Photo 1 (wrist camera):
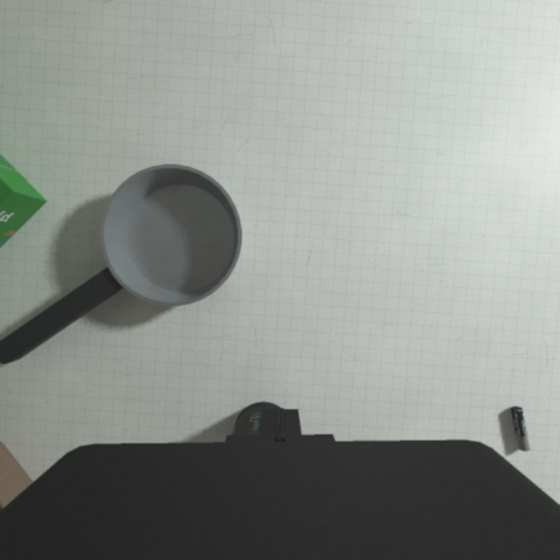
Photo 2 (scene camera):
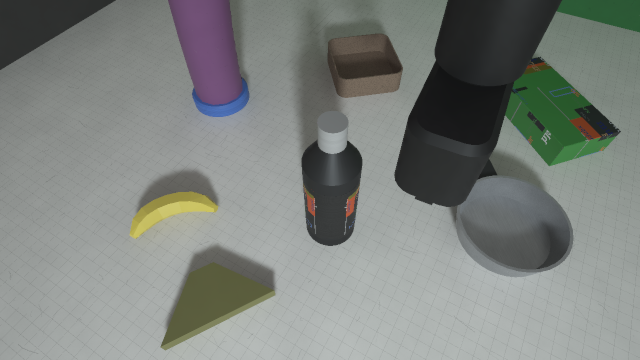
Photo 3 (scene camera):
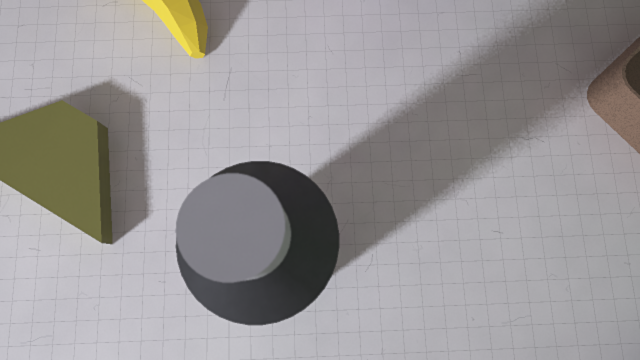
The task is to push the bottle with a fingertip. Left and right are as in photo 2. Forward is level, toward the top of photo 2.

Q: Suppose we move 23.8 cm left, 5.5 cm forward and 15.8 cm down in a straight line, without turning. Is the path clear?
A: No
